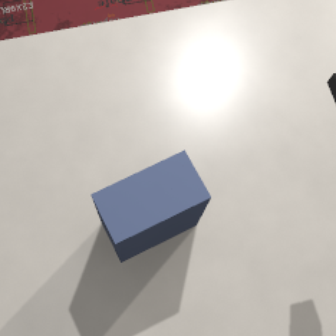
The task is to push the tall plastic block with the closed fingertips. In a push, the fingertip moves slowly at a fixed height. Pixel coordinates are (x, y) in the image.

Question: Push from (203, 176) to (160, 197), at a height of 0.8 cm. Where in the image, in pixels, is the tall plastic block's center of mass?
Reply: (149, 211)

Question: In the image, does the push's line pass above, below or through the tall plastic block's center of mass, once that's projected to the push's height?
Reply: Above it

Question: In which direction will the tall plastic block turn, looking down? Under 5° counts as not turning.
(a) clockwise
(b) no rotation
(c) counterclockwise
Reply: c
